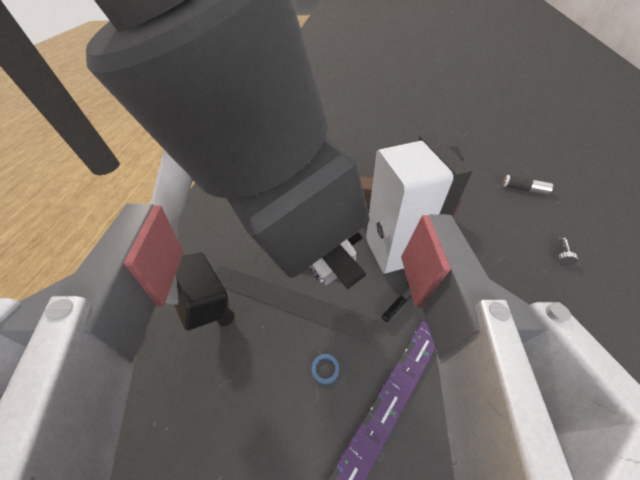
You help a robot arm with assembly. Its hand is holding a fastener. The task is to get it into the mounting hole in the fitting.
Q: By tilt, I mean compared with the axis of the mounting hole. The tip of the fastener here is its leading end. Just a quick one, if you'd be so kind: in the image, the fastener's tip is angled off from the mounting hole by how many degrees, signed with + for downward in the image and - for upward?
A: -21.9°
